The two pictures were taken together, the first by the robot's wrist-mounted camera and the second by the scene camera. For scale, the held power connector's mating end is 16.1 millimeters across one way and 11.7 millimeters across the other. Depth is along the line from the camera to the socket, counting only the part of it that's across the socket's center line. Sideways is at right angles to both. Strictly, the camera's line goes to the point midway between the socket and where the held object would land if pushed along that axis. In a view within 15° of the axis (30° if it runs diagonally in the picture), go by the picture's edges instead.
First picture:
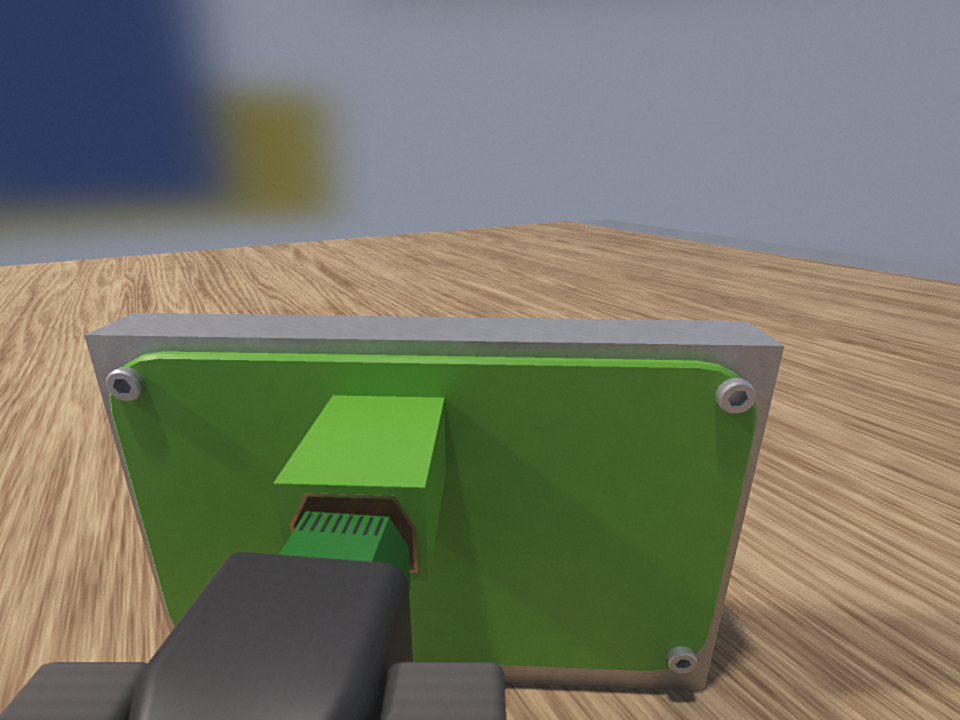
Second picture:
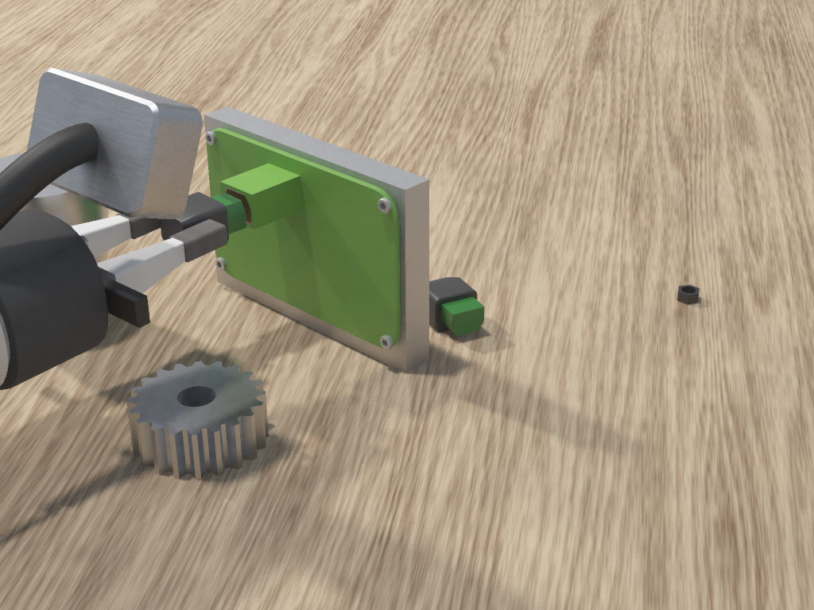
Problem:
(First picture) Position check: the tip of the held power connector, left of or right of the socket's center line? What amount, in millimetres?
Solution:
Right, 0.4 mm

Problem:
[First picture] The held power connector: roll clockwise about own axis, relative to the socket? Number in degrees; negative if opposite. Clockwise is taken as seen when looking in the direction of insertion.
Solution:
0.0

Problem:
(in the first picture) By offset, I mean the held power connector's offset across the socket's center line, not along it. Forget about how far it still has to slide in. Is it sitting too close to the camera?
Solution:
No

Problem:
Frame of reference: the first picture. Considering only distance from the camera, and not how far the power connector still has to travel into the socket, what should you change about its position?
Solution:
Move it closer to the camera
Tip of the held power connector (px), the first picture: [351, 548]
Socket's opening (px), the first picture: [353, 533]
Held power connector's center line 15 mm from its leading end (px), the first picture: [308, 642]
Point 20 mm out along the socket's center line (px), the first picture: [303, 664]
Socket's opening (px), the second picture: [237, 205]
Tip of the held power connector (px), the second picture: [234, 209]
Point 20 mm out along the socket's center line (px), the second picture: [200, 220]
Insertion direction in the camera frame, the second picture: [0.68, -0.35, 0.64]
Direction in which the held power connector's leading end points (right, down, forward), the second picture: [0.72, -0.32, 0.61]
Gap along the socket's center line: 1.6 mm
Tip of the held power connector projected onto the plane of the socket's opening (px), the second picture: [237, 207]
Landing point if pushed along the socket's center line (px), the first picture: [354, 540]
